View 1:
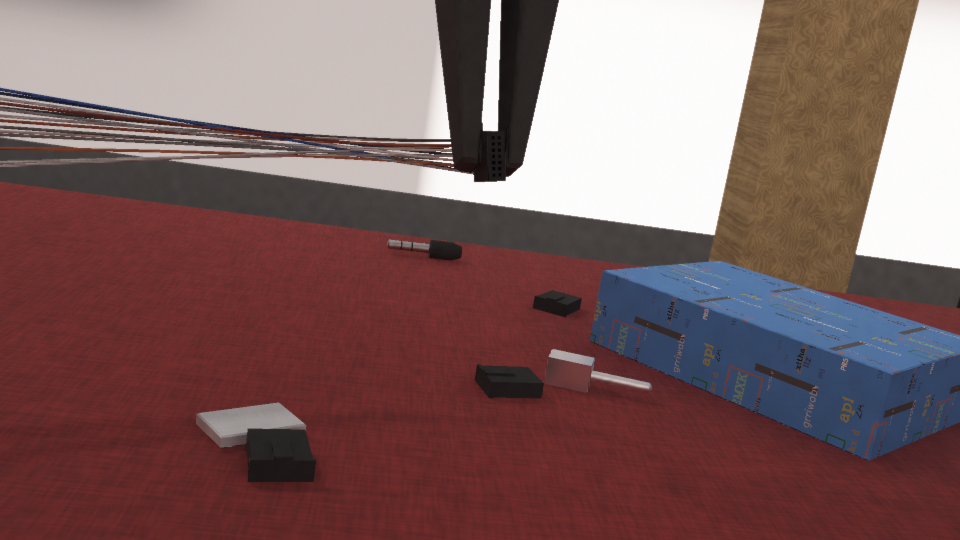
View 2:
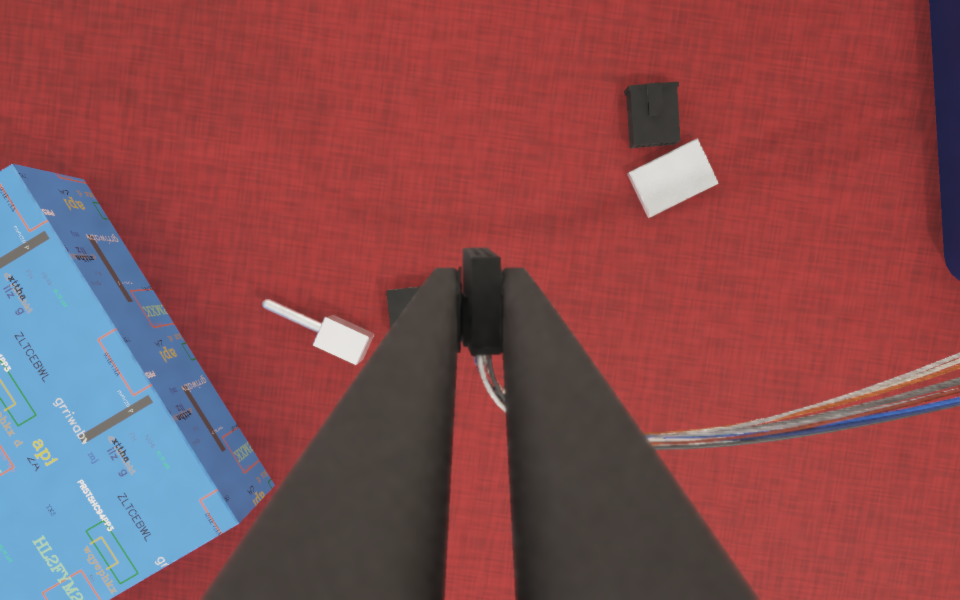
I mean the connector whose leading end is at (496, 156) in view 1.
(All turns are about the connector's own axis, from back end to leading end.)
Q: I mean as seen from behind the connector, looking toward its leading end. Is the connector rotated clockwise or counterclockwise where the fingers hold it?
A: Clockwise
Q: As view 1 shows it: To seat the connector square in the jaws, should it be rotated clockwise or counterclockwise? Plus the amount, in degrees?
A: Clockwise, 8 degrees
